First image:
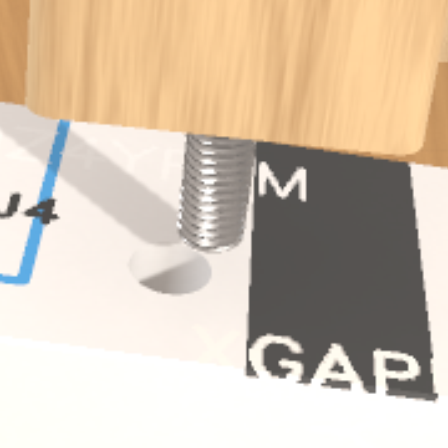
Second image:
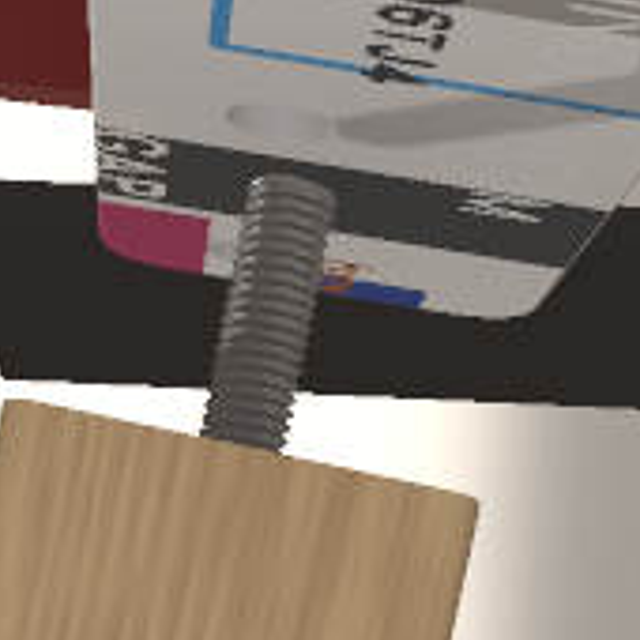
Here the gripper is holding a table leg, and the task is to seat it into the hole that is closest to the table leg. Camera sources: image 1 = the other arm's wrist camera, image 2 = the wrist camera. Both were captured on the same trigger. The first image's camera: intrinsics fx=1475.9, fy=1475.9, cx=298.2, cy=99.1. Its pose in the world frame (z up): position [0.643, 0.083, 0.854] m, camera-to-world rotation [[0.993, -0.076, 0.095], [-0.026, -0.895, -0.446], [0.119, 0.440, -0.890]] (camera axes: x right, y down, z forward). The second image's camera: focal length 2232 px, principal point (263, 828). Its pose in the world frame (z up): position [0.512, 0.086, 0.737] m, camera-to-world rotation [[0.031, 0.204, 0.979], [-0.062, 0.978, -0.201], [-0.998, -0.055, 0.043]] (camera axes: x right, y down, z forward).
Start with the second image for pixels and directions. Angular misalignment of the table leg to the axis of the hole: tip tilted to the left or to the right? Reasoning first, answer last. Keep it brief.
Tip at (293, 191)
20 mm back along its center line: (233, 485)
If it were straight, that would be at (249, 491)
The difference has a component of 17.3 px to the left
At about 15.29 px/mm, that's 17.3 / 15.29 = 1.1 mm
Its tail end leans asin(1.1 / 20) = 3° that way, so its tip points to the right
Answer: right

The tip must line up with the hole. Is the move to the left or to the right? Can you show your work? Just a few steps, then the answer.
Tip at (293, 191), hole at (281, 123)
Gap along the axis ≈ 3.3 mm
Pushed straight in, it lands at (301, 141)
Its miss has a component of 22.1 px to the right
Scale that way ≈ 15.38 px/mm
Offset = 22.1 / 15.38 = 1.4 mm
Answer: left

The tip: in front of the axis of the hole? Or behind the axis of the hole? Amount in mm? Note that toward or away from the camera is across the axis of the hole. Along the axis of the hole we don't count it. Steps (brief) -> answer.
The second image: tip at (293, 191), hole at (281, 123)
The first image: tip at (210, 232), hole at (170, 268)
Let g be the gap along the axis, d the offset away from the second image's camera, and s the offset to the right in the second image
s ≈ 1.4 mm
In the second image it looks 4.1 mm out along the axis: 0.95 g + 0.31 d = 4.1
In the first image it looks 3.0 mm across the axis (right is positive): 1.0 d - 0.05 s = 3.0
Solving: g = 3.3 mm, d = 3.1 mm
Answer: 3.1 mm behind

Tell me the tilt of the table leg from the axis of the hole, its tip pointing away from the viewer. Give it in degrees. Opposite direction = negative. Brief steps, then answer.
If it were straight, the table leg would be seen about 74° from end-on
It's seen about 71° from end-on
Its tail end leans 74 - 71 = 3° toward the viewer, so its tip points away from the viewer
Answer: 3

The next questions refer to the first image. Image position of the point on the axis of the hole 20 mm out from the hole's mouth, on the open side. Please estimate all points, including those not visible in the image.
(202, 71)

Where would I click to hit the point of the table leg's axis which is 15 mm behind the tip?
(227, 90)

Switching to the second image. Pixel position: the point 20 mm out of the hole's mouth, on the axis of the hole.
(236, 430)

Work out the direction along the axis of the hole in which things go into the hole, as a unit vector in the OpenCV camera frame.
[0.14, -0.99, 0.01]

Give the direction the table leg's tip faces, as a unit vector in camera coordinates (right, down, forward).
[0.20, -0.98, 0.06]

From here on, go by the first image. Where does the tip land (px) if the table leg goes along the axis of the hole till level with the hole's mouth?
(205, 262)

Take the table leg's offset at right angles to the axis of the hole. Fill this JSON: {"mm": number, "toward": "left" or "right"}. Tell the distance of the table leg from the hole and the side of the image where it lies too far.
{"mm": 3.0, "toward": "right"}

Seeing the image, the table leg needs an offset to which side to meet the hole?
The left
